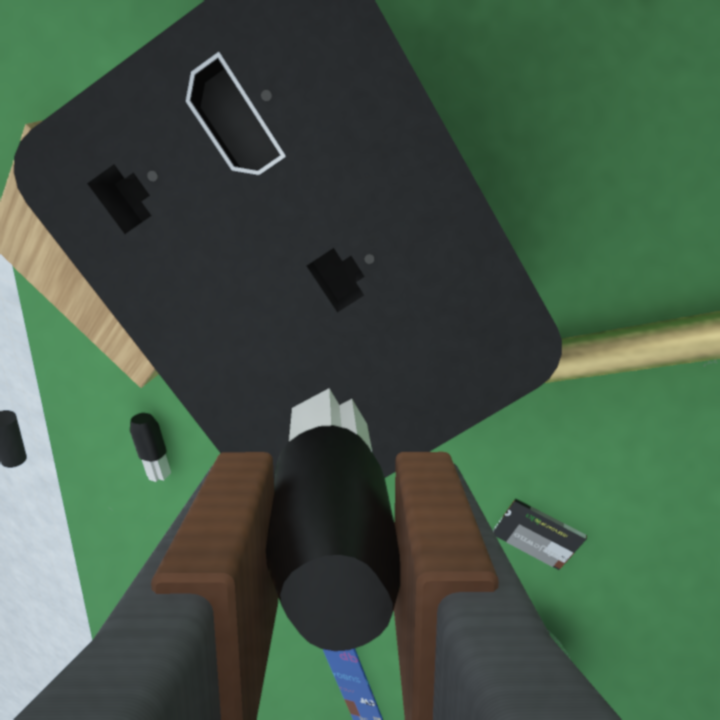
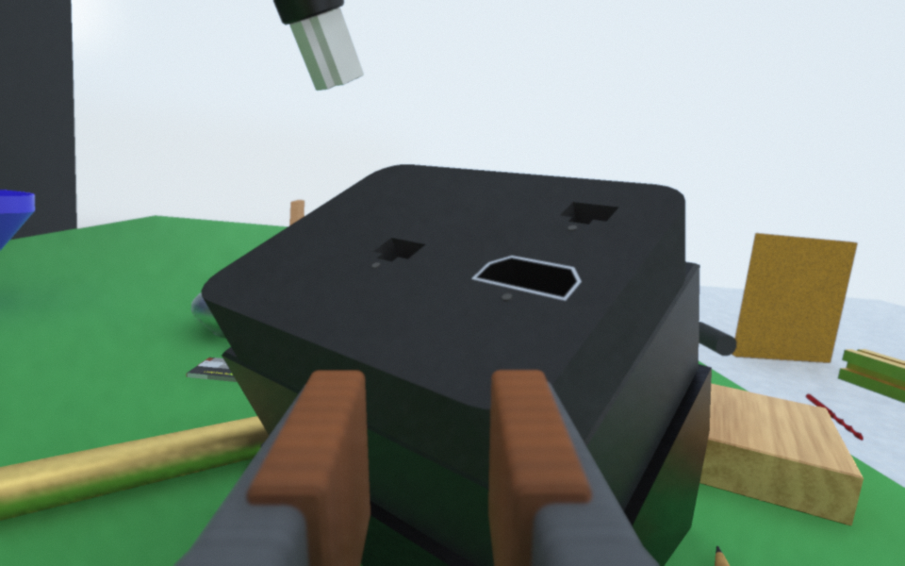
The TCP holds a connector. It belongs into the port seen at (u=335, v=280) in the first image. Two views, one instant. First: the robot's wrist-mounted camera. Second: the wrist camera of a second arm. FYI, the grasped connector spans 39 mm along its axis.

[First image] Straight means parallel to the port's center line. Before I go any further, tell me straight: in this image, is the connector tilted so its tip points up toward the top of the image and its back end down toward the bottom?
Yes

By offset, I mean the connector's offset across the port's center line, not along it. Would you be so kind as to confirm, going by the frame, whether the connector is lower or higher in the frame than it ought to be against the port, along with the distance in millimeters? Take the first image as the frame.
Lower, 18 mm

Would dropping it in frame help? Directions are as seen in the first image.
No

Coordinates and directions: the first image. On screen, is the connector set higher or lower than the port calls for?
lower

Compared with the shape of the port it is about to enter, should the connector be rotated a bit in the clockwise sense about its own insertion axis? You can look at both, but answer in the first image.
No

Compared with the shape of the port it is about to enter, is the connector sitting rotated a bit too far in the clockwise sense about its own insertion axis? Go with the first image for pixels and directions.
Yes

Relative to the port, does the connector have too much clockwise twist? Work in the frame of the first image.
Yes.

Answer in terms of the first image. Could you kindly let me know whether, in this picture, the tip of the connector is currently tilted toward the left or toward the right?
The tip is tilted toward the left.

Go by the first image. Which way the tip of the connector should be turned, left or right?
It should be turned to the right.

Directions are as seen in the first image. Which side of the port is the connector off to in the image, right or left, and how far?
Left, 1 mm
